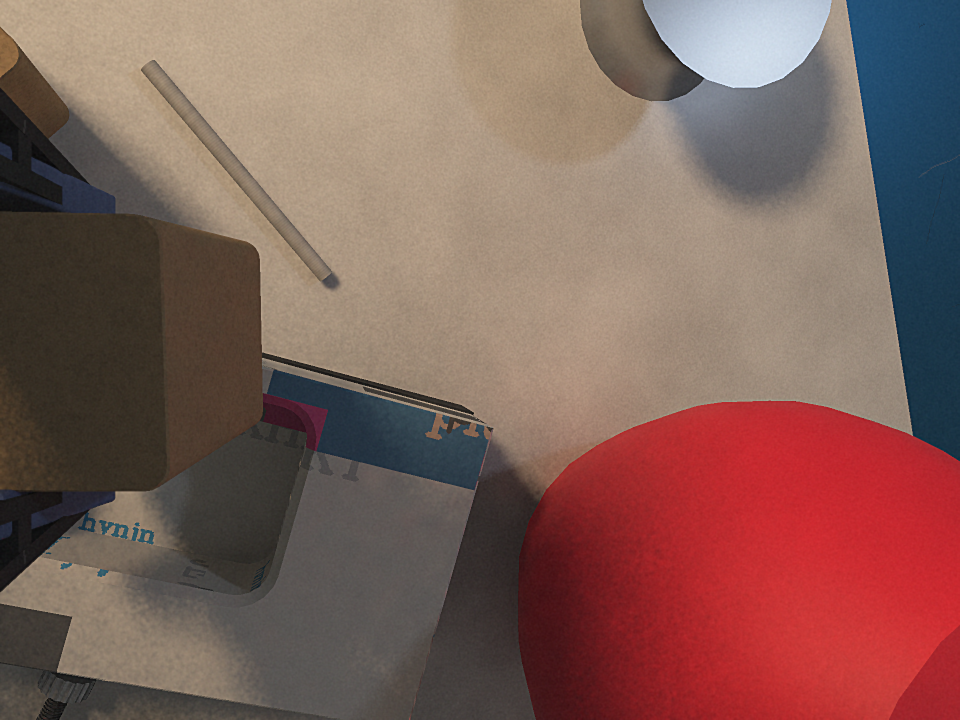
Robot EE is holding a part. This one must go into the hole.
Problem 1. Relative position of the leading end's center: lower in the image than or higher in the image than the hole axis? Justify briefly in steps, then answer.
Leading end at (132, 334), hole at (155, 480)
Gap along the axis ≈ 13.2 mm
Pushed straight in, it lands at (149, 333)
Its miss has a component of 146.8 px toward the top of the picture
Scale that way ≈ 4.83 px/mm
Offset = 146.8 / 4.83 = 30.4 mm
Final answer: higher

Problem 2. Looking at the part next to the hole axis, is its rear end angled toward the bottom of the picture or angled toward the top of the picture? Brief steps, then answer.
Leading end at (132, 334)
30 mm back along its center line: (42, 345)
If it were straight, that would be at (79, 336)
The difference has a component of 9.3 px toward the bottom of the picture
At about 6.82 px/mm, that's 9.3 / 6.82 = 1.4 mm
Its rear end leans asin(1.4 / 30) = 3° that way, so its leading end points toward the top of the picture
Final answer: down

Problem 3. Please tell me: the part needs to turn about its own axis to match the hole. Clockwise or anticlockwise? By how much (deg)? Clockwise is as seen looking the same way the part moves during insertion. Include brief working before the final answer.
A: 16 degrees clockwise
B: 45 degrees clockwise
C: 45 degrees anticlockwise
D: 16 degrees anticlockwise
Across its leading end, its midline runs from (128, 238) to (136, 426)
Matched to the hole, that would run from (155, 242) to (110, 423)
So it's rolled about 16° anticlockwise
Final answer: A

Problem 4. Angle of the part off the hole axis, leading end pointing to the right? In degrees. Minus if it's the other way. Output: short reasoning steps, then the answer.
Leading end at (132, 334)
30 mm back along its center line: (42, 345)
If it were straight, that would be at (79, 336)
The difference has a component of 38.3 px to the left
At about 7.5 px/mm, that's 38.3 / 7.5 = 5.1 mm
Its rear end leans asin(5.1 / 30) = 10° that way, so its leading end points to the right
Final answer: 10

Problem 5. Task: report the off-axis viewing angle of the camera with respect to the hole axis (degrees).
16

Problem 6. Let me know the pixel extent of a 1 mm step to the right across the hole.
5.2

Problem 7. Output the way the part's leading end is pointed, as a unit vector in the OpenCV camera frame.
[-0.04, -0.11, 0.99]

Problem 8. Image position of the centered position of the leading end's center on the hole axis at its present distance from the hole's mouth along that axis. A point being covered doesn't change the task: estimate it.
(139, 494)
